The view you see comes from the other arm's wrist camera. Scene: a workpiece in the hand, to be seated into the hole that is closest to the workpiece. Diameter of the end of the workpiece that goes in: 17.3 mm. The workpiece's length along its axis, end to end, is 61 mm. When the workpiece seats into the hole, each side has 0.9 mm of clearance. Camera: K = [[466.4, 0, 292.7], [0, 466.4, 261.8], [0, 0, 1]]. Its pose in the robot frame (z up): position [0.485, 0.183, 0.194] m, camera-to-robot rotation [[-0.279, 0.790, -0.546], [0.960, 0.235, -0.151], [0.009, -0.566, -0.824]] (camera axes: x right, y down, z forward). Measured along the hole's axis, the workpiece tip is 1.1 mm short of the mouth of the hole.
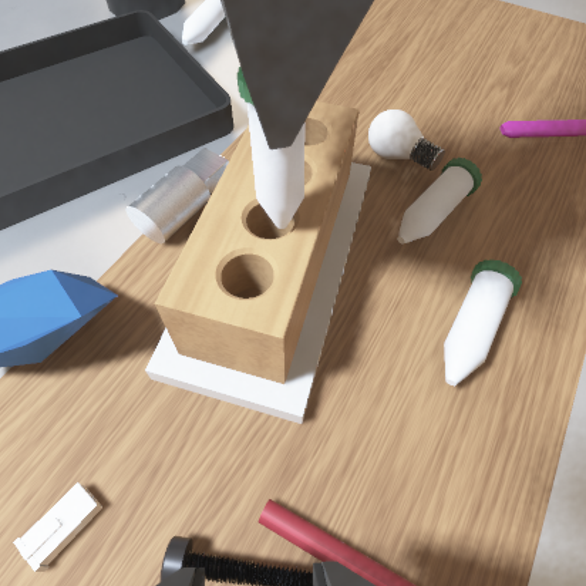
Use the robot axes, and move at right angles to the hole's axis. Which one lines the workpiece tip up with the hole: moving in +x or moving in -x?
-x
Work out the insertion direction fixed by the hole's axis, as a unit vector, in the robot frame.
[0.00, 0.00, -1.00]
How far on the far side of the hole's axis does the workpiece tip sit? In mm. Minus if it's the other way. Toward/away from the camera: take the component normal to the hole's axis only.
-5.2
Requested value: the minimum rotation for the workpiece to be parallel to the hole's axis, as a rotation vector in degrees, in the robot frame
[-3, 6, 0]
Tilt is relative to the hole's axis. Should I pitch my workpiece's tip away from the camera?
Yes.
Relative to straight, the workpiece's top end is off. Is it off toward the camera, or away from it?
away
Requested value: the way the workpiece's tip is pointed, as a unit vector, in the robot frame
[0.10, 0.06, -0.99]
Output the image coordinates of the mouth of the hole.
(270, 216)
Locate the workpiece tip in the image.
(281, 225)
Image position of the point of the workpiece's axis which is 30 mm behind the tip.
(278, 160)
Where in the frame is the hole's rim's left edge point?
(245, 217)
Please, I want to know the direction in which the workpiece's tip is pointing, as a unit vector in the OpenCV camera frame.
[0.02, 0.66, 0.75]
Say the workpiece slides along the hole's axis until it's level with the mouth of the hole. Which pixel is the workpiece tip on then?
(281, 226)
